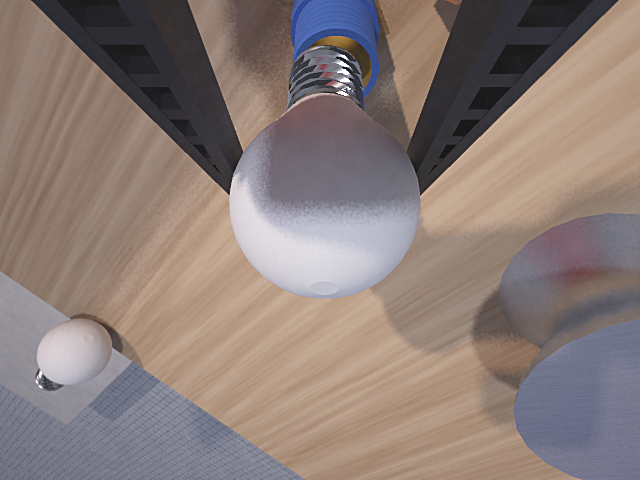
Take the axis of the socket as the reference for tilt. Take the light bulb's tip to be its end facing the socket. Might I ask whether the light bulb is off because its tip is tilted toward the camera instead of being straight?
Yes

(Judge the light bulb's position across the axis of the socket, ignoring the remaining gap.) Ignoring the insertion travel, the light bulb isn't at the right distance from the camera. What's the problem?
It's too close to the camera.

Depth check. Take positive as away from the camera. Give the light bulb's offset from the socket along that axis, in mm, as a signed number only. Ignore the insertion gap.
-5.4

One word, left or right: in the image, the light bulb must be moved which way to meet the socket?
right

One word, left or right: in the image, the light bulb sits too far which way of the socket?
left
